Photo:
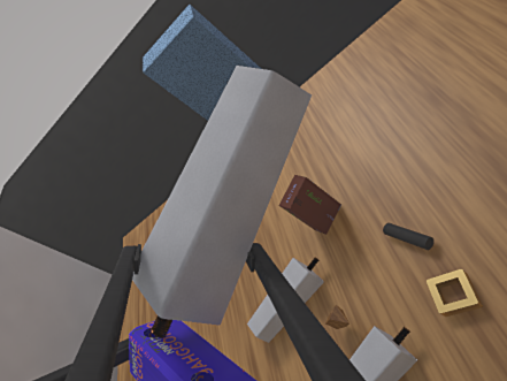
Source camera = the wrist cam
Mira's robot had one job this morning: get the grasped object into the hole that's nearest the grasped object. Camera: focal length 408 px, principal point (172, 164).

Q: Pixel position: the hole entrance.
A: (153, 332)
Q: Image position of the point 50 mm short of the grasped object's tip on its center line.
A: (215, 207)
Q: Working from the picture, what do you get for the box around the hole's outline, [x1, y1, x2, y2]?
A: [143, 327, 162, 337]
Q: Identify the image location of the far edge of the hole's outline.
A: (152, 327)
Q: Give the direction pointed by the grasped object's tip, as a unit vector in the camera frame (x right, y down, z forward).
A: [-0.40, 0.91, 0.09]
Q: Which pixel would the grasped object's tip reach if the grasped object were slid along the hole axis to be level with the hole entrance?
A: (158, 336)
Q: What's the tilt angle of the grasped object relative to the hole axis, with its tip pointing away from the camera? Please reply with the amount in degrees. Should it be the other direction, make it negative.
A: -1
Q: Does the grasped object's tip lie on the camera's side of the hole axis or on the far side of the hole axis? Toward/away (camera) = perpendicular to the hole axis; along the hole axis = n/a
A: camera's side
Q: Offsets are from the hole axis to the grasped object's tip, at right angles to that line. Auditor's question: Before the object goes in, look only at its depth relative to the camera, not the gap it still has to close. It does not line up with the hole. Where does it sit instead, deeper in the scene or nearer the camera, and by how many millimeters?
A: Nearer the camera, 2.8 mm
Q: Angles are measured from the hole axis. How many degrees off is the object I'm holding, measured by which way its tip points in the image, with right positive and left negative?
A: -25°
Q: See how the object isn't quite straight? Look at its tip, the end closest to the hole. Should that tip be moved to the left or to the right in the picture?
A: Right
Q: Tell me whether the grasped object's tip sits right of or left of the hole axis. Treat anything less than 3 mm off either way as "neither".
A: neither
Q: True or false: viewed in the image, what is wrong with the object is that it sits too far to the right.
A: True
